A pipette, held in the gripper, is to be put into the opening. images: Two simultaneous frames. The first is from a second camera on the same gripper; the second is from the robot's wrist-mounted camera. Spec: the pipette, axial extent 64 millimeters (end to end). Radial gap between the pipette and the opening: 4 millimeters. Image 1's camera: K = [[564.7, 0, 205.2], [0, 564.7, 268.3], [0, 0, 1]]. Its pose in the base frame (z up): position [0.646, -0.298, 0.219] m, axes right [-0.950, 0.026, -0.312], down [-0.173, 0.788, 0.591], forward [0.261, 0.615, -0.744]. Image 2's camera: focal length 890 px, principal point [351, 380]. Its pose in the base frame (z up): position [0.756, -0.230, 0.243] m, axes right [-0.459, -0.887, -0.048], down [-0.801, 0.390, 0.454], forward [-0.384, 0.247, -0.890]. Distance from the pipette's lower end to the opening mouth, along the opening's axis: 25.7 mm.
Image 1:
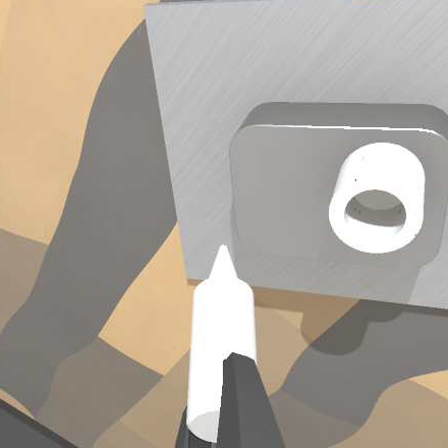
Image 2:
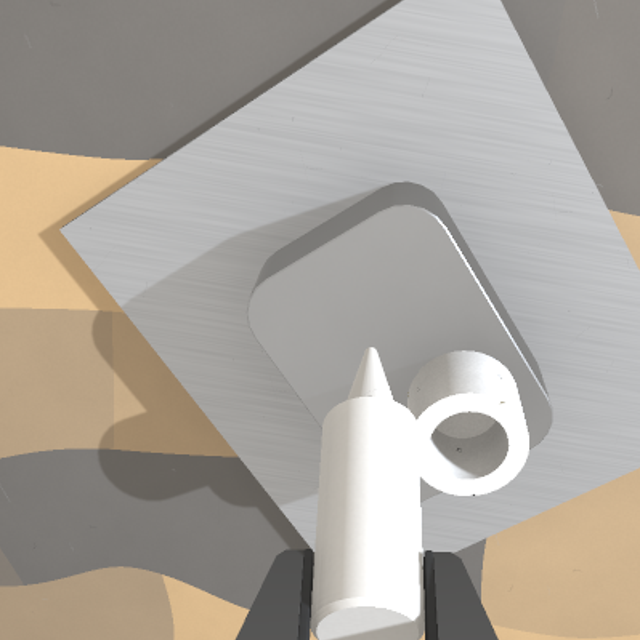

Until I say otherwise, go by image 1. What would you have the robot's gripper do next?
Tilt the pipette's back end 18° left and 4° to the near side, pivoting on its tip. Shift the pipette 42.8 mm right and 12.7 mm to the near side. Then push it straight in.
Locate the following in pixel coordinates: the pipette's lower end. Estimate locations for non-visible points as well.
[223, 247]
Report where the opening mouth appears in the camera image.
[374, 215]
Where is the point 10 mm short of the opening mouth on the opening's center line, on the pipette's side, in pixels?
[371, 232]
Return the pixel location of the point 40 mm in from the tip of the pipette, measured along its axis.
[223, 348]
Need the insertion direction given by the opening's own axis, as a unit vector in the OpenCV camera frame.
[0.31, -0.59, 0.74]
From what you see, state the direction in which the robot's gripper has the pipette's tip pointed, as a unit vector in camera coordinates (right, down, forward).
[0.02, -0.71, 0.71]
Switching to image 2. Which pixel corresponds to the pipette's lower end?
[370, 351]
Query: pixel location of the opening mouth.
[468, 446]
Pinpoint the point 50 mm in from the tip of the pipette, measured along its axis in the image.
[368, 557]
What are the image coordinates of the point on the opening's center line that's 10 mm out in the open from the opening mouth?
[471, 467]
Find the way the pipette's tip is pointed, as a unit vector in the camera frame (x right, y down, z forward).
[0.02, -0.71, 0.71]
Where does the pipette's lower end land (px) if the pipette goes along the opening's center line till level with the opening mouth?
[374, 304]
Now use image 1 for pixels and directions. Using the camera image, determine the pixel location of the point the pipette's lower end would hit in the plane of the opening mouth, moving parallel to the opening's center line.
[244, 206]
